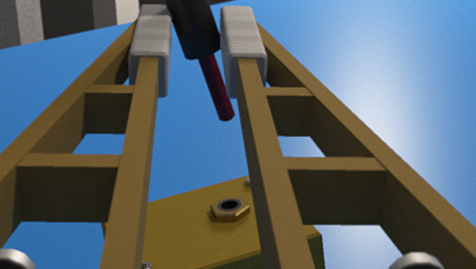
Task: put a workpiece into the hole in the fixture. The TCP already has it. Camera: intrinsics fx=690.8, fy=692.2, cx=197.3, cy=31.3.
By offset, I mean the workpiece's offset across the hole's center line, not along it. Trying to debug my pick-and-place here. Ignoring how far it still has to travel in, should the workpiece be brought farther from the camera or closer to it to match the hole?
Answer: Farther
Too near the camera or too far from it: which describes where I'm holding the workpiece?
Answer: Too near the camera.
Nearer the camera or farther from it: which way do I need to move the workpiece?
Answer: Farther from it.
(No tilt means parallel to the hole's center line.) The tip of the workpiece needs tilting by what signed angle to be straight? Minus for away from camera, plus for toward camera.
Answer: +2°
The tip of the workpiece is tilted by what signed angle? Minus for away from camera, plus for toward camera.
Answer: -2°
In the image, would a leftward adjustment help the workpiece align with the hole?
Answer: Yes
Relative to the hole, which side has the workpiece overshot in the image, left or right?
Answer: Right
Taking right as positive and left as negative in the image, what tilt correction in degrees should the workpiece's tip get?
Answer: -11°
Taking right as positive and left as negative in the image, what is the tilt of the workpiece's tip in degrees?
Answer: 11°
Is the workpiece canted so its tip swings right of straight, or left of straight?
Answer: Right
